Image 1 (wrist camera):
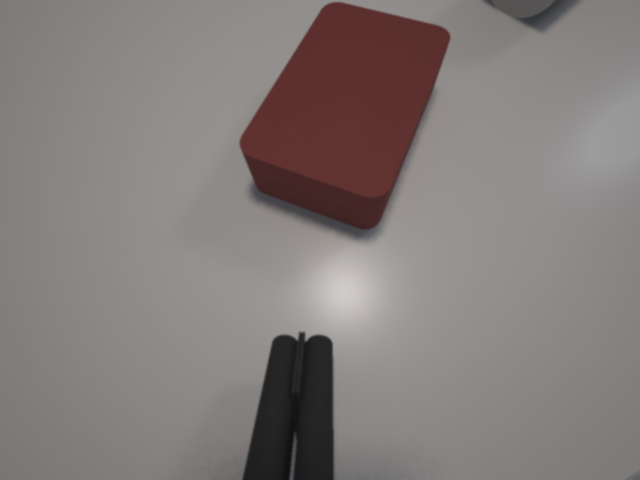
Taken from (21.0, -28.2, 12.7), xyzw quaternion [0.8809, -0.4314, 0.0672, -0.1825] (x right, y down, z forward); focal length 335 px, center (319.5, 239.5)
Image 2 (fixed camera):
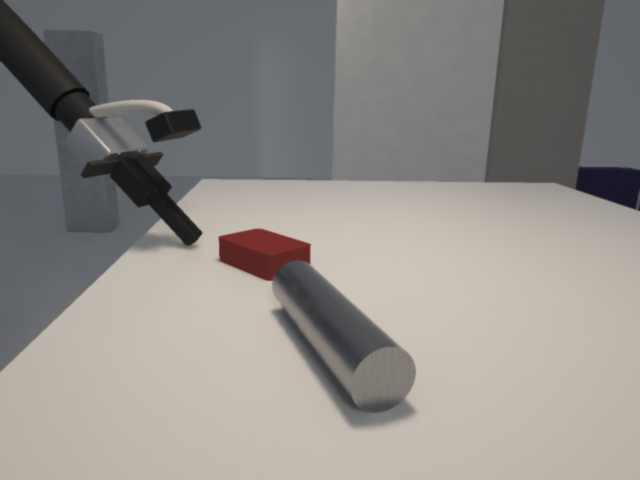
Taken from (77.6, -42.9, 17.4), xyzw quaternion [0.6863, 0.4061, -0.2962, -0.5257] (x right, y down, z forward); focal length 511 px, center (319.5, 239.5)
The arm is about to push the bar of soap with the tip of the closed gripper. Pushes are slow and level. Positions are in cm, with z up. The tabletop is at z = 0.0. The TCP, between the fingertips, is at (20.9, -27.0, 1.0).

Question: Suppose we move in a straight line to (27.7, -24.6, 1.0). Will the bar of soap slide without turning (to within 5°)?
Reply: No.
